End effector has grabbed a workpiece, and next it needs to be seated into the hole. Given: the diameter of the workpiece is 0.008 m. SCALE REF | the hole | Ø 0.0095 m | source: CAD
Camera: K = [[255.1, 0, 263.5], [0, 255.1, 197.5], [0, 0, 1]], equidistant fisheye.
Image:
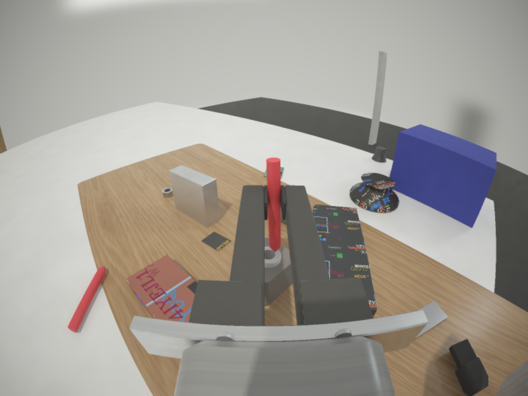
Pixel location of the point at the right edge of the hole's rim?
[275, 254]

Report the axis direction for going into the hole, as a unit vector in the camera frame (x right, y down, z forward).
[0.00, 0.86, 0.52]

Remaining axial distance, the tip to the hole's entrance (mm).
0.2 mm

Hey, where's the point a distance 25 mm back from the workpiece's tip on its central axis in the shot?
[274, 220]

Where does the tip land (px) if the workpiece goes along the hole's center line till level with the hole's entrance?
[275, 251]

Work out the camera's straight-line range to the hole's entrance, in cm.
17.4 cm

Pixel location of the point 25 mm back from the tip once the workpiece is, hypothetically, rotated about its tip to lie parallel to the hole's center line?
[276, 221]

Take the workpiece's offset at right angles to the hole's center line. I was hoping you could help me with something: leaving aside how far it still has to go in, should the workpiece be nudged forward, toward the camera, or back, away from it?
forward

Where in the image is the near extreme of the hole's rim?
[268, 259]

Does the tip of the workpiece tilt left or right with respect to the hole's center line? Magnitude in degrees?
2.3° right

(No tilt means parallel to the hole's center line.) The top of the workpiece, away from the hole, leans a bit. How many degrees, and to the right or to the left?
2.3° to the left

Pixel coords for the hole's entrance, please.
[268, 254]

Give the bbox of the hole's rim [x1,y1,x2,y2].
[261, 249, 275, 259]

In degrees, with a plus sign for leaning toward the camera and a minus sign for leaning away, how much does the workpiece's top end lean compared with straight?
-2.2°

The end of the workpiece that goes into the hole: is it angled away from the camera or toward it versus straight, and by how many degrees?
Toward the camera, 2.2°

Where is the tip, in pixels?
[275, 250]

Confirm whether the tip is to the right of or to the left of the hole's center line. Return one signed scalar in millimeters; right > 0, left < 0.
4.5

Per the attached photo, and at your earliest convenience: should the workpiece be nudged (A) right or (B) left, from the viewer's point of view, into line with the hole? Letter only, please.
B

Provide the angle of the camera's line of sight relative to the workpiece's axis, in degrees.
49.3
